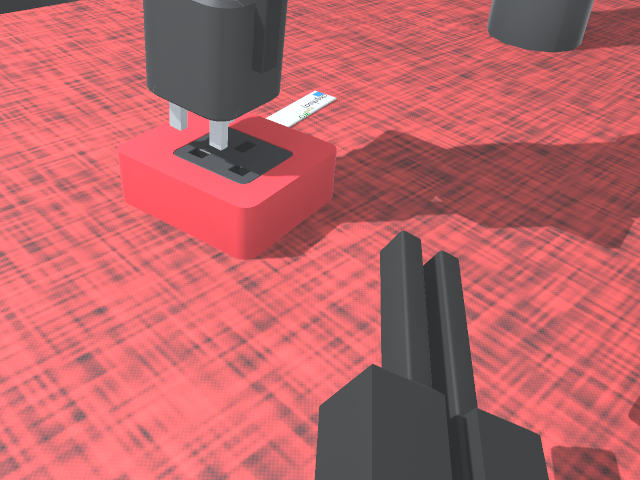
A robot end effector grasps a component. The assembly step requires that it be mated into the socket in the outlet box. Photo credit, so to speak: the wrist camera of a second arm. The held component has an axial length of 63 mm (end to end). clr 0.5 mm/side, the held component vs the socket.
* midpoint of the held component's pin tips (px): (213, 129)
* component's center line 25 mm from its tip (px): (214, 74)
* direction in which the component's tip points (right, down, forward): [-0.12, 0.78, 0.62]
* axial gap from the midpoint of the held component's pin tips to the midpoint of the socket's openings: 8 mm
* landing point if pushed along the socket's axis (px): (214, 145)
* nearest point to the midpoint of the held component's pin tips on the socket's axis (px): (233, 136)

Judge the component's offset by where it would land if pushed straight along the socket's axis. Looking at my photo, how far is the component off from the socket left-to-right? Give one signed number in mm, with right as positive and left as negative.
-8 mm

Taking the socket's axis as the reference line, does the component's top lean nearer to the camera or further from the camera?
nearer

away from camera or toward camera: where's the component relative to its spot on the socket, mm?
away from camera, 6 mm

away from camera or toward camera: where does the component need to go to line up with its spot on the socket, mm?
toward camera, 6 mm
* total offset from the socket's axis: 10 mm
